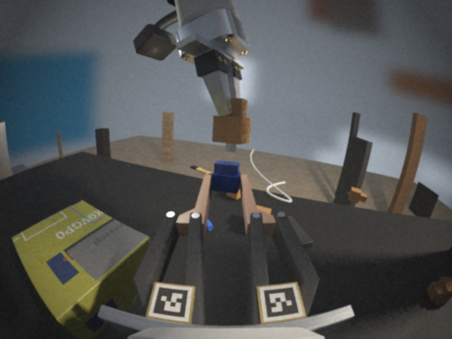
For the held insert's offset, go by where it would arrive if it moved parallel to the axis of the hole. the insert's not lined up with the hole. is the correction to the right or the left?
to the left
